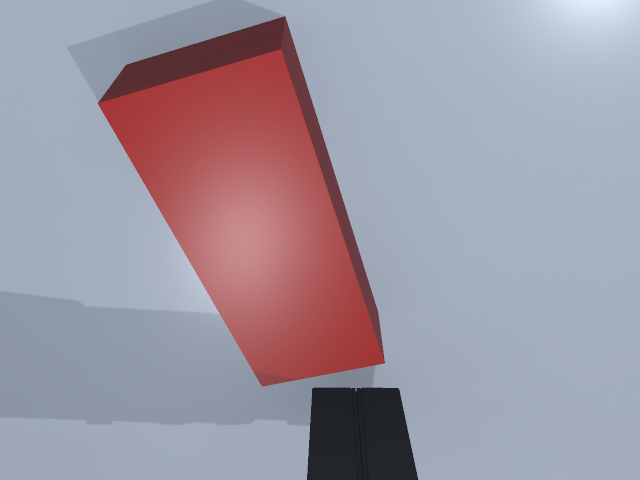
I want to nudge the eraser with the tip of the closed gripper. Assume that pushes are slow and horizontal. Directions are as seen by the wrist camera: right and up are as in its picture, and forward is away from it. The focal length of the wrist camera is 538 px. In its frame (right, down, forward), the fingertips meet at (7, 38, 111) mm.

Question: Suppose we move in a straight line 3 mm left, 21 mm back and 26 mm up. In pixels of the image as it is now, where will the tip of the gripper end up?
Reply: (343, 308)

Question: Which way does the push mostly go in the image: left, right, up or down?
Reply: up

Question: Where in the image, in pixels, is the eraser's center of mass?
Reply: (271, 232)

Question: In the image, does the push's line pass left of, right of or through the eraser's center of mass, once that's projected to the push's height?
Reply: Right of it

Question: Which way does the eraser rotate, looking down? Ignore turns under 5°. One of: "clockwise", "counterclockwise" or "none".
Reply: counterclockwise

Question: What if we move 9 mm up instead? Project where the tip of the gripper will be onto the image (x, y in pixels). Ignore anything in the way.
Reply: (352, 377)

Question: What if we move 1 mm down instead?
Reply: (352, 426)
